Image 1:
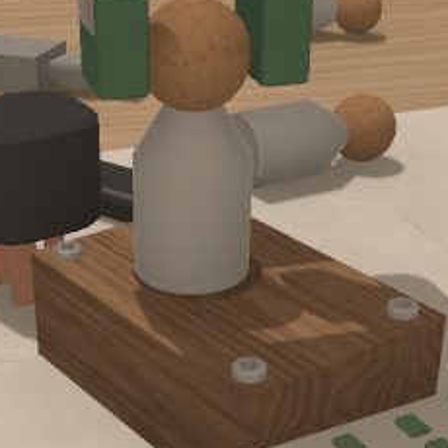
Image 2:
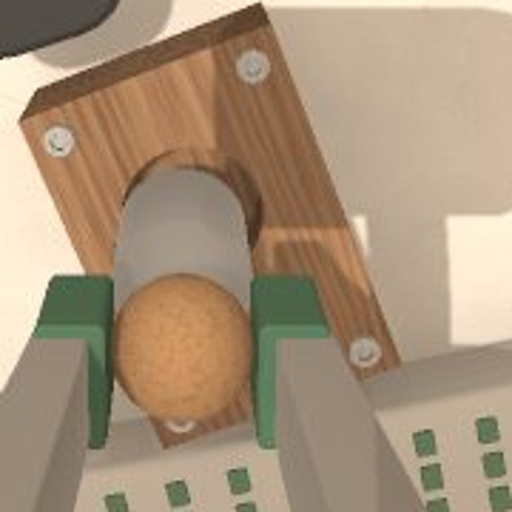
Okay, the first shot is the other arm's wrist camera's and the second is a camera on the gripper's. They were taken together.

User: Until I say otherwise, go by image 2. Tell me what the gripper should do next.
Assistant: Shift the gripped component 2 mm right and 2 mm closer to the camera. Then slide it straight in.
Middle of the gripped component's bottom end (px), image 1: (191,268)
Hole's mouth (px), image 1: (197,270)
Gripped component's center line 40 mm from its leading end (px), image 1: (194,62)
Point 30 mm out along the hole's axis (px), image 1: (199,120)
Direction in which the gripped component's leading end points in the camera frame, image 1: [0.00, 0.85, 0.53]
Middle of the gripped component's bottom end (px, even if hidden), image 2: (182,226)
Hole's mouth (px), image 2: (192,214)
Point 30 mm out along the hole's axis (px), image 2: (194,287)
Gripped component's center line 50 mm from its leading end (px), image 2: (182,381)
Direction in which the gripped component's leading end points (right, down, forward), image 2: [0.00, -0.24, 0.97]
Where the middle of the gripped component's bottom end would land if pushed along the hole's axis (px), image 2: (182,223)
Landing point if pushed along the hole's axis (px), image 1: (191,275)
